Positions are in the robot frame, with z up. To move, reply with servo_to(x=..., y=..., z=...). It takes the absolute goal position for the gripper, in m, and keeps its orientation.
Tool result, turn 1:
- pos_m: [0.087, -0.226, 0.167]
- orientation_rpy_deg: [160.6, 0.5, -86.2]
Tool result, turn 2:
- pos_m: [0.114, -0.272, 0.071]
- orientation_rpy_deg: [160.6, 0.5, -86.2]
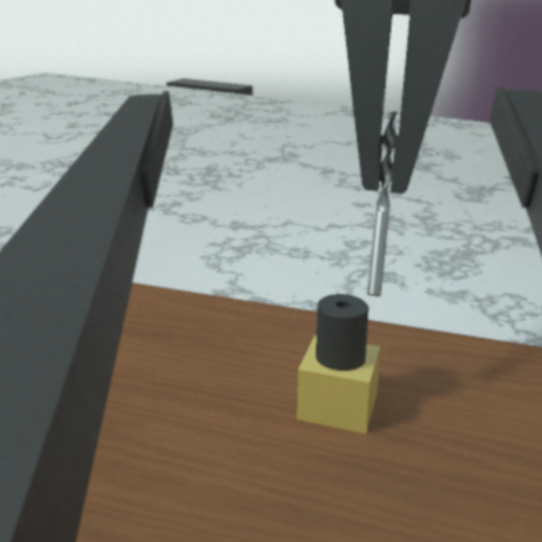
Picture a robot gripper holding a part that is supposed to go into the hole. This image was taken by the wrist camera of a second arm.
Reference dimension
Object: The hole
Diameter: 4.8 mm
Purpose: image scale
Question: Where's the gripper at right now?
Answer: [0.114, -0.272, 0.071]

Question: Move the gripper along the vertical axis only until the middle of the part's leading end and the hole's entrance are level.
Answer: servo_to(x=0.114, y=-0.272, z=0.066)
